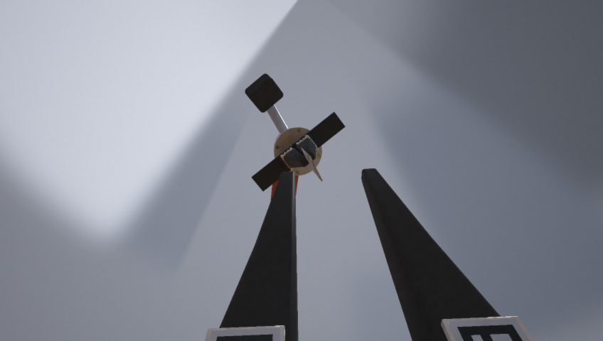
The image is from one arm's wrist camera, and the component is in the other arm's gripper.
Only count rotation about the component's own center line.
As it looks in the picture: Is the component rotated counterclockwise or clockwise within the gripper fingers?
Clockwise
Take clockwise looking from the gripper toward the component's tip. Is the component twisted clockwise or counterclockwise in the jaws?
Counterclockwise
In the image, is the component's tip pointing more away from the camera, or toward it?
Toward
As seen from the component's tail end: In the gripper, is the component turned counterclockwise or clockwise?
Counterclockwise
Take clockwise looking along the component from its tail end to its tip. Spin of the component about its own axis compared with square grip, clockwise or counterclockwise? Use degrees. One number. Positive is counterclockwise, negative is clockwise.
+11
